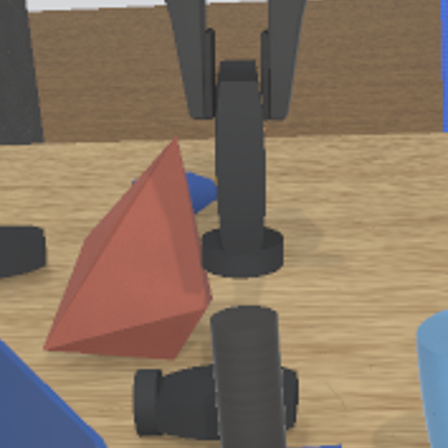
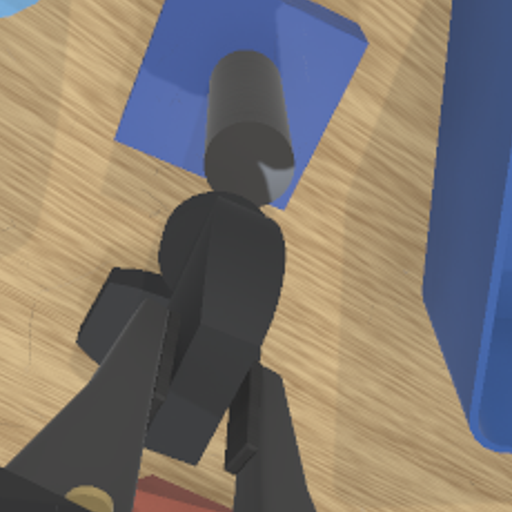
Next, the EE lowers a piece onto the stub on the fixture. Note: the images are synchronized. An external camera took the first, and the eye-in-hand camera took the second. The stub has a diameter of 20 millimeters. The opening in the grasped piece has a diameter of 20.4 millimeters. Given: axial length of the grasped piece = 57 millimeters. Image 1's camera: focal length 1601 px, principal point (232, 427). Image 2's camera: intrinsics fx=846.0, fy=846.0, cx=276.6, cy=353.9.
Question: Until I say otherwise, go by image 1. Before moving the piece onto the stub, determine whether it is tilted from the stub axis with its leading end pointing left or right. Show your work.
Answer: Leading end at (242, 264)
50 mm back along its center line: (238, 96)
If it were straight, that would be at (229, 97)
The difference has a component of 9.0 px right
At about 3.52 px/mm, that's 9.0 / 3.52 = 2.6 mm
Its back end leans asin(2.6 / 50) = 3° that way, so its leading end points left
Answer: Left
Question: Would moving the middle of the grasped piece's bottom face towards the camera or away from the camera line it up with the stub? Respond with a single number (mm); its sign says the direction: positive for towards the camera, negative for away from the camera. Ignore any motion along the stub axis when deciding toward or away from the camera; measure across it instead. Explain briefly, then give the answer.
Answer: Image 1: leading end at (242, 264), stub at (243, 317)
Image 2: leading end at (219, 243), stub at (249, 165)
Let g be the gap along the axis, d the offset away from image 1's camera, and s the offset to the right in image 1
s ≈ 0.9 mm
In image 1 it looks 15.7 mm out along the axis: 0.93 g + 0.36 d = 15.7
In image 2 it looks 16.2 mm out along the axis: 0.37 g + 0.84 d - 0.4 s = 16.2
Solving: g = 11.2 mm, d = 14.8 mm
Answer: 14.8
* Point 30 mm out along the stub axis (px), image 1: (235, 218)
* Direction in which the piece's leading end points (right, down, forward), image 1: [0.03, 0.90, 0.43]
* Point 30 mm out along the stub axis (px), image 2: (252, 225)
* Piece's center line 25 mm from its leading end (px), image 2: (211, 300)
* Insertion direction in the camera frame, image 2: [-0.04, -0.56, 0.82]
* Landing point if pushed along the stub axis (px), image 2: (219, 221)
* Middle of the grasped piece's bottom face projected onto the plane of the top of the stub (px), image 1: (245, 299)
